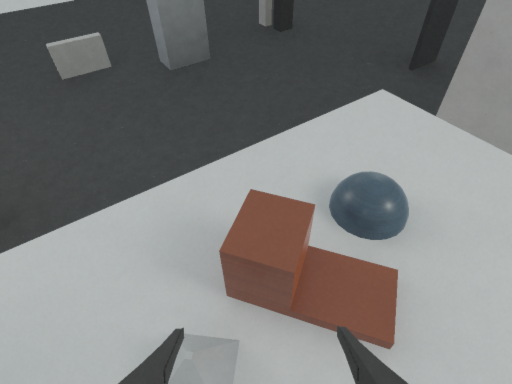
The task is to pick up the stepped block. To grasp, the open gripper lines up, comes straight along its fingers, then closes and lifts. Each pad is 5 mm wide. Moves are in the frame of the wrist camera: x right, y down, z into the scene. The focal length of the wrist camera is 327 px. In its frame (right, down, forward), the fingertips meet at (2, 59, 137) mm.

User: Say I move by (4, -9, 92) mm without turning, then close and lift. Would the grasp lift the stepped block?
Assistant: Yes

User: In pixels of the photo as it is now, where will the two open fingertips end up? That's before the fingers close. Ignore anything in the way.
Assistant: (219, 263) and (310, 262)
